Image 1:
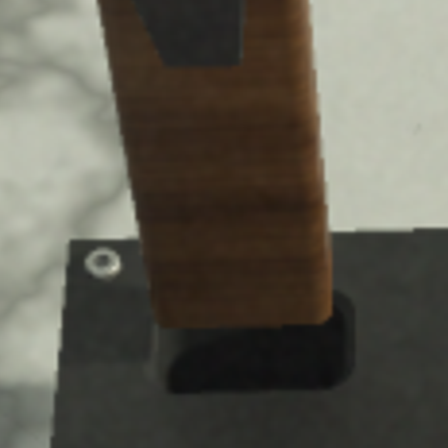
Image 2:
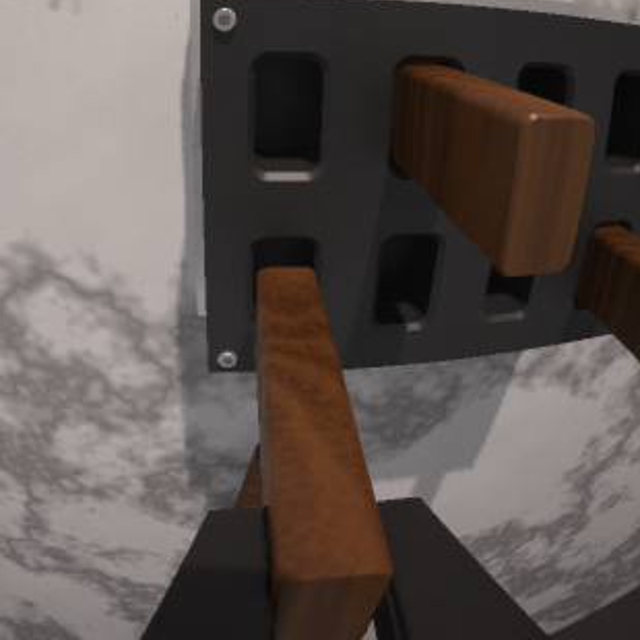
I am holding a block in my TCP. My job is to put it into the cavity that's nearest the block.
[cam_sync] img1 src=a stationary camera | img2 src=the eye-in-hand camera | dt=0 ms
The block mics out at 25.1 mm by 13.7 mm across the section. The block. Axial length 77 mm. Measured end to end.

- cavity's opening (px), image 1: (250, 340)
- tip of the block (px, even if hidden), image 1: (243, 291)
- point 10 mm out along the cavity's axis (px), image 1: (244, 297)
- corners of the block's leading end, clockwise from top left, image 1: (161, 259), (328, 254), (327, 323), (156, 328)
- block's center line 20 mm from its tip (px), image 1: (231, 198)
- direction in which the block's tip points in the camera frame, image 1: [0.01, 0.62, 0.78]
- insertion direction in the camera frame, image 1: [0.02, 0.62, 0.78]
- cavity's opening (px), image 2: (283, 289)
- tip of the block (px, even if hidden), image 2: (284, 312)
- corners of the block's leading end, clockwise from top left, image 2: (258, 268), (313, 268), (307, 350), (257, 352)
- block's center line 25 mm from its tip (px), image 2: (293, 378)
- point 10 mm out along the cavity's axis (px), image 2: (286, 310)
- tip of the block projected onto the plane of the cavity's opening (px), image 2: (280, 289)
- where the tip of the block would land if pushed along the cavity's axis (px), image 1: (250, 336)
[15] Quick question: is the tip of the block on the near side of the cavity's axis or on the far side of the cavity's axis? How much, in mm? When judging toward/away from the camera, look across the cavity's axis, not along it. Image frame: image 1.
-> 0.7 mm to the far side
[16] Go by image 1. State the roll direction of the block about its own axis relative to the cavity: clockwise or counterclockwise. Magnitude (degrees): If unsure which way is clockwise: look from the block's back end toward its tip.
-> 0°
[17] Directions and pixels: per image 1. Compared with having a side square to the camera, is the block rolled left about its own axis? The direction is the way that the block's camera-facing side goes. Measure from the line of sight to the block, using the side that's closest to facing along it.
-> yes
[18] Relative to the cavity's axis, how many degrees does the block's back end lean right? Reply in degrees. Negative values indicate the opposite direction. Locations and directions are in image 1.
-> 0
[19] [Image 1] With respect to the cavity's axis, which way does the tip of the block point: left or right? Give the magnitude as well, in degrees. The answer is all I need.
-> 0°
